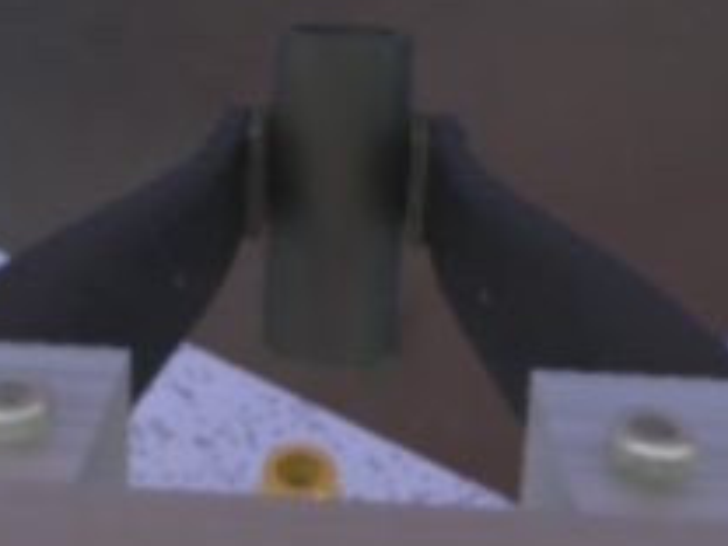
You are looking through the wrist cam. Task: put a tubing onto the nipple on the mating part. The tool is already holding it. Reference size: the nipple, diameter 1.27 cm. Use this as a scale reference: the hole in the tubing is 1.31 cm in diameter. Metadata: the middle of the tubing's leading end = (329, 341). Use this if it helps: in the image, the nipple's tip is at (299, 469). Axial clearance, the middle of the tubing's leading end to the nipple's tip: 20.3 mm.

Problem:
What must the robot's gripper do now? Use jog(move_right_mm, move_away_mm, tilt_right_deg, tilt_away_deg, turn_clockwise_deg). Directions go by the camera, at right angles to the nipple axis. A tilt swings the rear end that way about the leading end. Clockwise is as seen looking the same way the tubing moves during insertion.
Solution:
jog(-3.2, -1.3, -1, -16, 0)
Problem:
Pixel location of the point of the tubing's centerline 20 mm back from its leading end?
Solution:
(336, 186)
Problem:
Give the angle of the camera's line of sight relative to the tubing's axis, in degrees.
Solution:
68
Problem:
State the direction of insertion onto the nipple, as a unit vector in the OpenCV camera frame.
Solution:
[-0.02, 0.90, 0.44]
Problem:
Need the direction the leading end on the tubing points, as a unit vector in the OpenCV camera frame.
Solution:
[-0.04, 0.98, 0.17]
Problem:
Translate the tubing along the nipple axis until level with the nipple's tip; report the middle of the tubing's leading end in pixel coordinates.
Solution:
(324, 463)
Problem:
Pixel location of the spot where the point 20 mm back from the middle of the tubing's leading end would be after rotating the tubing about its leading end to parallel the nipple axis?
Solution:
(334, 204)
